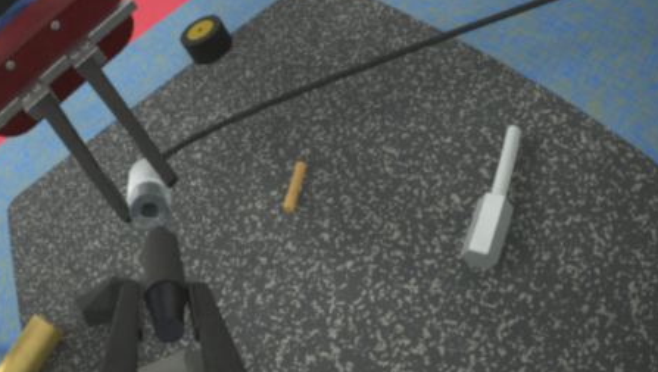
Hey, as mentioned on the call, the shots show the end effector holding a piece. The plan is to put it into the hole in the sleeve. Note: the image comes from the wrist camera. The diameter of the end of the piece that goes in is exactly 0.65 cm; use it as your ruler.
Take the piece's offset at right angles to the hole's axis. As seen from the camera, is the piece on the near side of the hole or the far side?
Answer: far
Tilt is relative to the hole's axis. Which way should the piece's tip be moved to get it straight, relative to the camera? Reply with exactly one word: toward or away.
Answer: toward
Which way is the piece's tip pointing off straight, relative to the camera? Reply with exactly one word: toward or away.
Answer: away
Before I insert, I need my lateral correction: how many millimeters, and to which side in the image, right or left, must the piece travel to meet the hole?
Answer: 3.6 mm, left
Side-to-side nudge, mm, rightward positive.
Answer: -3.6 mm
